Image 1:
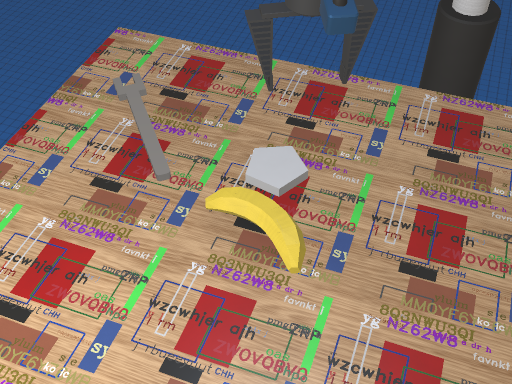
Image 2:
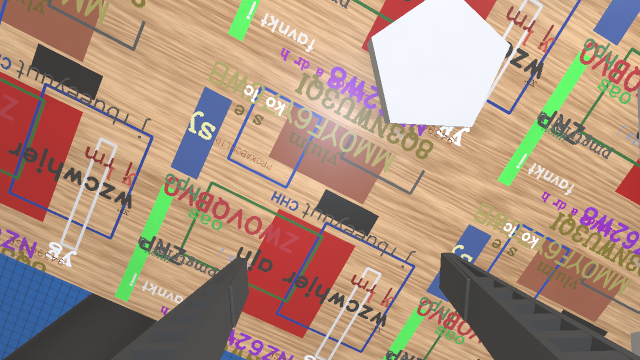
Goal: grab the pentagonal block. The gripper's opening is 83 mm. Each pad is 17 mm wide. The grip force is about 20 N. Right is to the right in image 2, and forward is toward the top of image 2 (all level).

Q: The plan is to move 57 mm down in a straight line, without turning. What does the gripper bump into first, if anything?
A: The table
